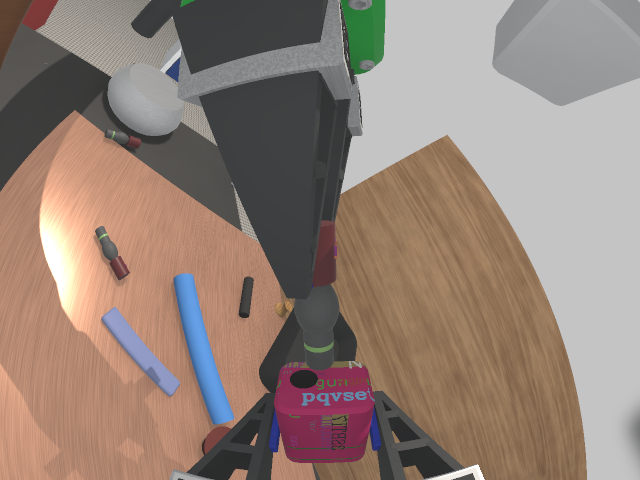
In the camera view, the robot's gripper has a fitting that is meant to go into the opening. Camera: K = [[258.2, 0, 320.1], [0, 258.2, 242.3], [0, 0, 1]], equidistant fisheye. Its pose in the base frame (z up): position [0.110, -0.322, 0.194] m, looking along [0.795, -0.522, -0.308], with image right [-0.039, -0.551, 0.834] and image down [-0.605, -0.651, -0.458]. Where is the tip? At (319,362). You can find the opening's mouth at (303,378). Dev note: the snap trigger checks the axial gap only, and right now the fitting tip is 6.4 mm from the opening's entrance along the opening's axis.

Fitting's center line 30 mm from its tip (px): (315,275)
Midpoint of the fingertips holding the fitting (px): (309,279)
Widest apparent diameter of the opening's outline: 28 px
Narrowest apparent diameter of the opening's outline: 19 px
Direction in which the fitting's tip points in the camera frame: [0.04, 0.97, 0.23]
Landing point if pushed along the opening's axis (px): (320,375)
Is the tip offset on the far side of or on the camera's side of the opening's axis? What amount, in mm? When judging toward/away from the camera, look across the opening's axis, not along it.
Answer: Far side, 1.1 mm
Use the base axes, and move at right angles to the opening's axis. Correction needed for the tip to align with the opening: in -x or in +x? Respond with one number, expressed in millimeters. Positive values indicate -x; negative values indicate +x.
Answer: 1.2
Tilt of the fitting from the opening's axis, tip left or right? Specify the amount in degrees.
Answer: Right, 1°
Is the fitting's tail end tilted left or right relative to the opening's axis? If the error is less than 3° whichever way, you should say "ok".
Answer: ok
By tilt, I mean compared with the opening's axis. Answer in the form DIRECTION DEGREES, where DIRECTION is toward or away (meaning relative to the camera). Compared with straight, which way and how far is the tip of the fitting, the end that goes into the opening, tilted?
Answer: toward 2
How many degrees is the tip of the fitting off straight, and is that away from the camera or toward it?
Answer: 2°, toward the camera
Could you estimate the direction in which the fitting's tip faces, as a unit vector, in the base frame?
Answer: [-0.41, -0.77, -0.48]
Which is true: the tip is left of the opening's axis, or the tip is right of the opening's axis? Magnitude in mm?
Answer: Right, 5.5 mm
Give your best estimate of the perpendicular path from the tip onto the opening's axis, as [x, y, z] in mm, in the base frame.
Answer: [-1.2, 3.4, -4.3]
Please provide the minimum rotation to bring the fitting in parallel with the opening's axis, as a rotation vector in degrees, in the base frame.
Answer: [1, -1, 1]
